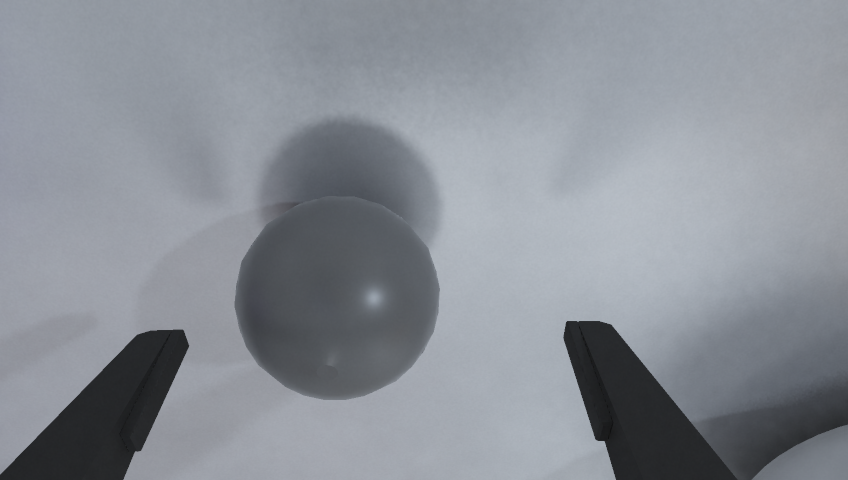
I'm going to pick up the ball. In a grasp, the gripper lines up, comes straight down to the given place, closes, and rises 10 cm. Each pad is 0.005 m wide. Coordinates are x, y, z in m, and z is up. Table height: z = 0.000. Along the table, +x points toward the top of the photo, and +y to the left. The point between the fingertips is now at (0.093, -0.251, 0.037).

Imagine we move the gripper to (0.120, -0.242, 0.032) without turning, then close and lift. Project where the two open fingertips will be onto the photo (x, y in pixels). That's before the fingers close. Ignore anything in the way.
(115, 217) and (532, 209)

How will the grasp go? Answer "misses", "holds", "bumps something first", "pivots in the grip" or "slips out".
misses
